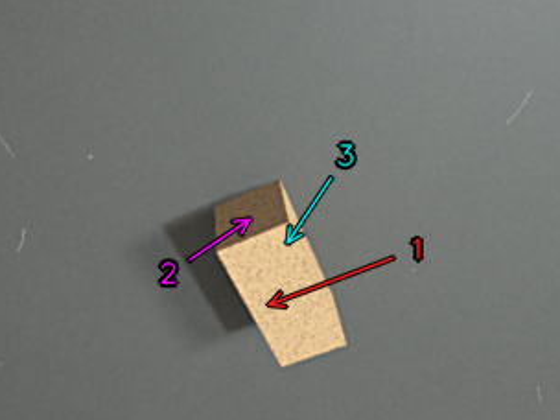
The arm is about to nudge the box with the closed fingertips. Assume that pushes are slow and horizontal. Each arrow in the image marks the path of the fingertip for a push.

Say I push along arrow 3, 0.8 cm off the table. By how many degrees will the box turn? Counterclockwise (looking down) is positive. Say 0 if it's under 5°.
23
